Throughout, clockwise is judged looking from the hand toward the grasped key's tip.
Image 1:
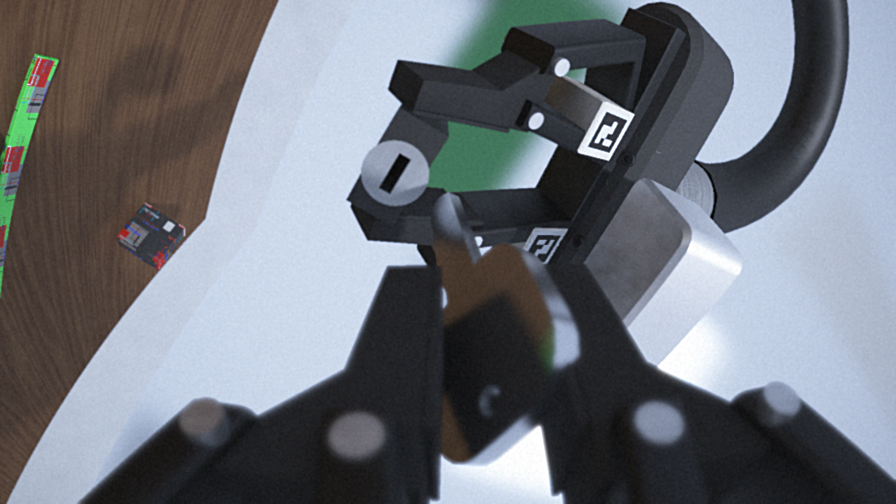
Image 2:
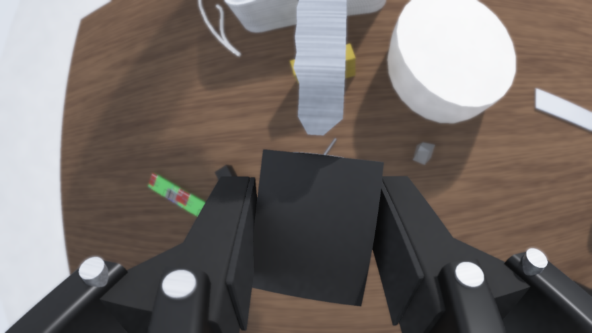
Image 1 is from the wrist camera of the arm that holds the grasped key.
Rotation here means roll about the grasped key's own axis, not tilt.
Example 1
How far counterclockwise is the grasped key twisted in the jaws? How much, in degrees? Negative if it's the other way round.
-31
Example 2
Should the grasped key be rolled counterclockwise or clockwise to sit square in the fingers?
Counterclockwise
